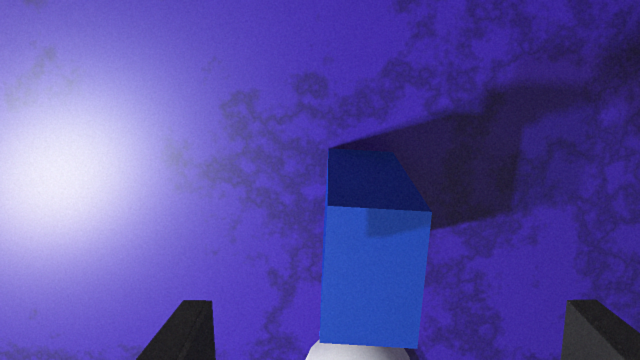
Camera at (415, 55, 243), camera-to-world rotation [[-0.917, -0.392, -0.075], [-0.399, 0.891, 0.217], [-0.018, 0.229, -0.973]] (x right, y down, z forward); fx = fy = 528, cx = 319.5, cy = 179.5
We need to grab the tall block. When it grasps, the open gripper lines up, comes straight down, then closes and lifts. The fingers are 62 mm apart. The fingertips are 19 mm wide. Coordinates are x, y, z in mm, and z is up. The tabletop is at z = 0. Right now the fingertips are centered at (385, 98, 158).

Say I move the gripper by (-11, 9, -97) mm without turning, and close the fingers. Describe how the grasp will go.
It's held firmly, and lifts cleanly.
